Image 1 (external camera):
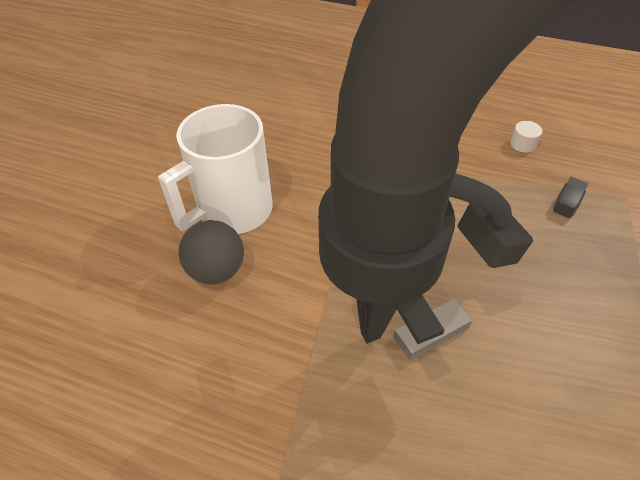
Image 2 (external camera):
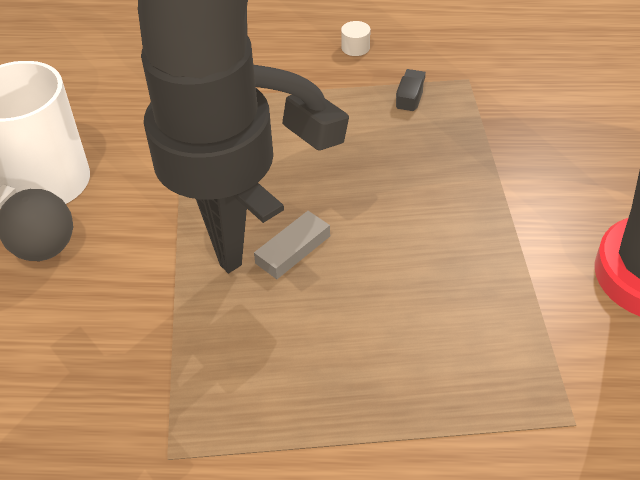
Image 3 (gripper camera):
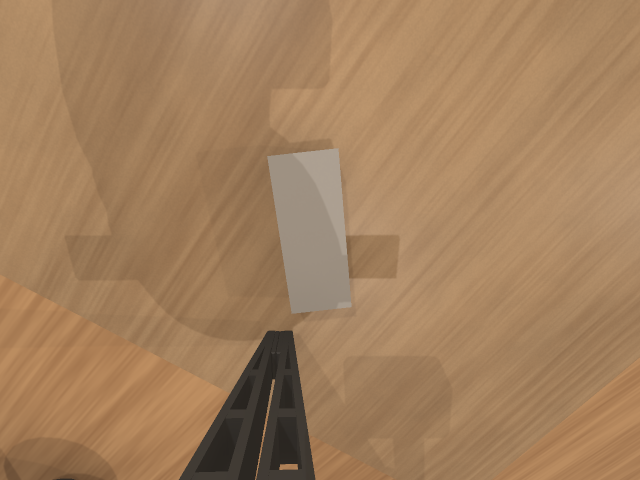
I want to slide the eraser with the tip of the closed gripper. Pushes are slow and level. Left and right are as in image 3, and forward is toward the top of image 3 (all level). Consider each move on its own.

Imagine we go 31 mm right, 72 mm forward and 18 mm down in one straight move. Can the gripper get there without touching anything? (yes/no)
no

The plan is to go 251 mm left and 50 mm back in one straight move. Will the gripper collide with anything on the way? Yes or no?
Yes

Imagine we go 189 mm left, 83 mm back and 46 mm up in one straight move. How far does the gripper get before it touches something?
About 155 mm

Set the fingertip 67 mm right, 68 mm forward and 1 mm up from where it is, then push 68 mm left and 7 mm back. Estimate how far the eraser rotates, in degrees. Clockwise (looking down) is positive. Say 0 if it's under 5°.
-49

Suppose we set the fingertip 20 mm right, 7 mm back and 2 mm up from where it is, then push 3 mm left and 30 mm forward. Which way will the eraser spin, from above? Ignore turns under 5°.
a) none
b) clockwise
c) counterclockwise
a
